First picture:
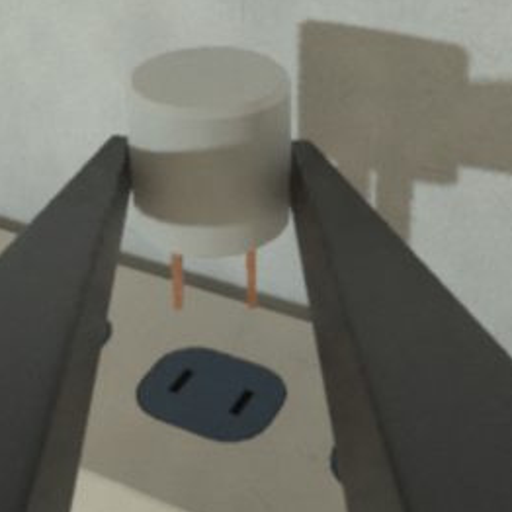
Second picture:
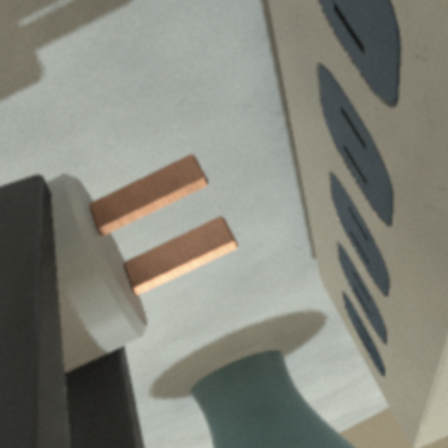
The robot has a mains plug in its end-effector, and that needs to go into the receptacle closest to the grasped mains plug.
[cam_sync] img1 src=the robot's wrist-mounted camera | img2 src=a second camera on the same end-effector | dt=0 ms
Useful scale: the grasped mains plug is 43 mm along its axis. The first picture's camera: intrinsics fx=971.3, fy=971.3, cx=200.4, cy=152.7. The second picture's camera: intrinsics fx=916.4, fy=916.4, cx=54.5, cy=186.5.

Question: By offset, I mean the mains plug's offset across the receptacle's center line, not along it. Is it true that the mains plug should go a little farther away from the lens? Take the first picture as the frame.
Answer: No

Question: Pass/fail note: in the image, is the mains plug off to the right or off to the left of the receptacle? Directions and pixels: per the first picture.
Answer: Off to the right

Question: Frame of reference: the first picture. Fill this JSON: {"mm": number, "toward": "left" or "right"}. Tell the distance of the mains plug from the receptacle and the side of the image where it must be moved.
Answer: {"mm": 1, "toward": "left"}

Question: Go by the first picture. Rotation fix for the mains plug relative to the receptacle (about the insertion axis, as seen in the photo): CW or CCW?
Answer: CW

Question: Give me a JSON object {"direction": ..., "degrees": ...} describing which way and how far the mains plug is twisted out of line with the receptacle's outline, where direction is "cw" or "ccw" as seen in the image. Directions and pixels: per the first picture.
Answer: {"direction": "ccw", "degrees": 28.1}

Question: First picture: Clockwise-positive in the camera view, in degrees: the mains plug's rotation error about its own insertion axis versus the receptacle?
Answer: -28.1°
